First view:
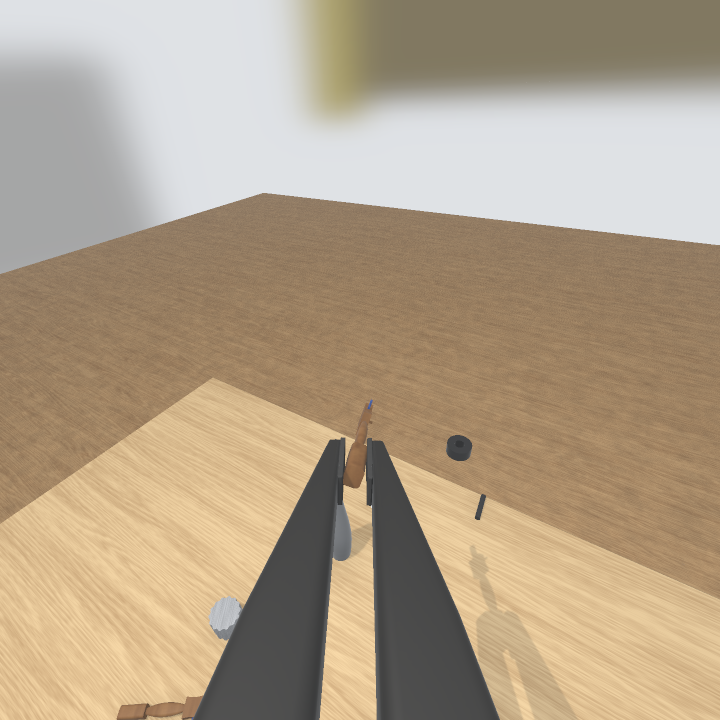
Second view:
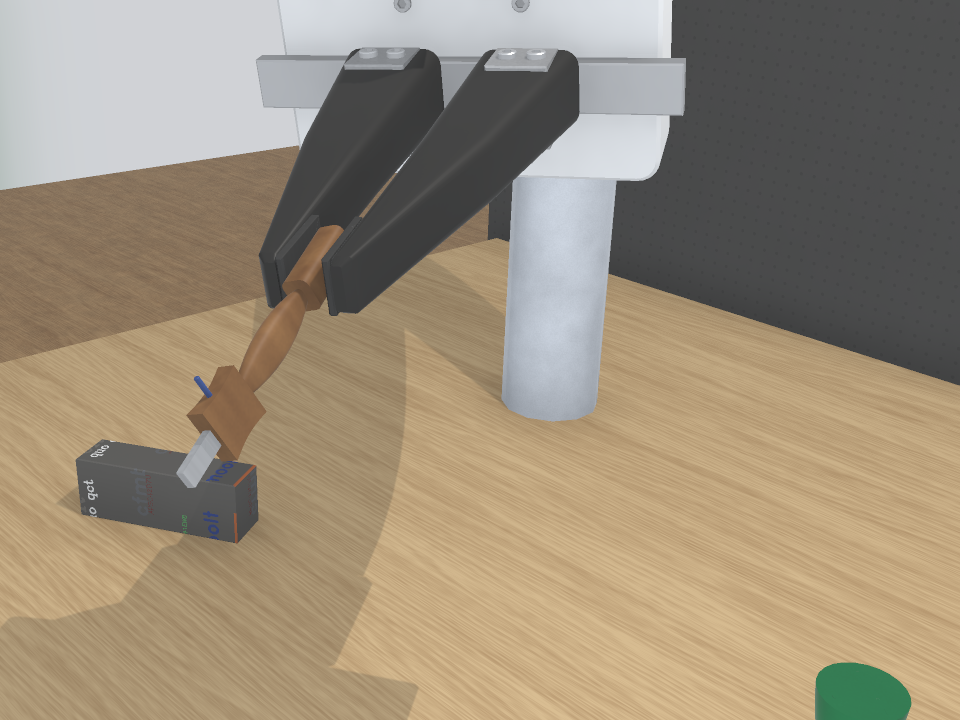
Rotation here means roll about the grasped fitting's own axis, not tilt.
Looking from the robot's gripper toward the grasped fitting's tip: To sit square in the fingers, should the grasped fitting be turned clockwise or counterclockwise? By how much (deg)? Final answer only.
counterclockwise, 18 degrees
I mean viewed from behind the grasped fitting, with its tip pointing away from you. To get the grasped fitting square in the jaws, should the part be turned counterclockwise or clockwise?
counterclockwise
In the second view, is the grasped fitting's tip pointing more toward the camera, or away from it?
toward
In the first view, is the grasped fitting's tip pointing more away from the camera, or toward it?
away
